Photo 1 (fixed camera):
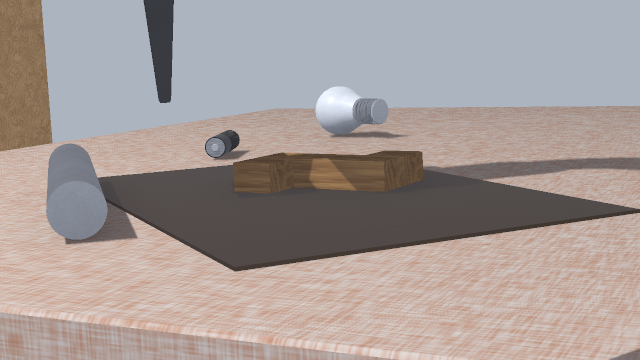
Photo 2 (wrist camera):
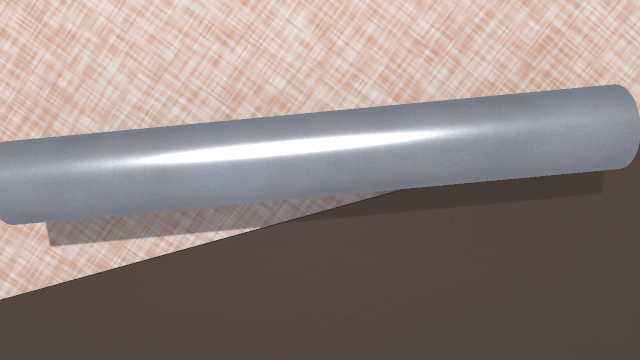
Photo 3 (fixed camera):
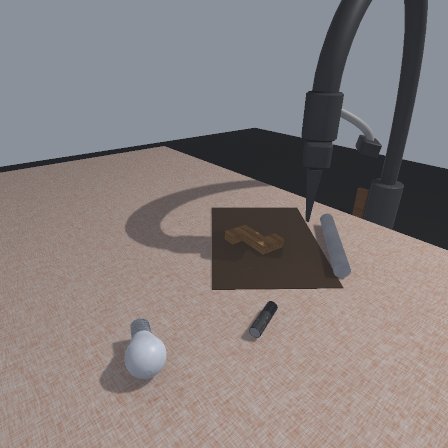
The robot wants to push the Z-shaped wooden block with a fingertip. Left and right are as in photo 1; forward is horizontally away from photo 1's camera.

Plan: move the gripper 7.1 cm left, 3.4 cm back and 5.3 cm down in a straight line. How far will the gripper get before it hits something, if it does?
About 5.9 cm
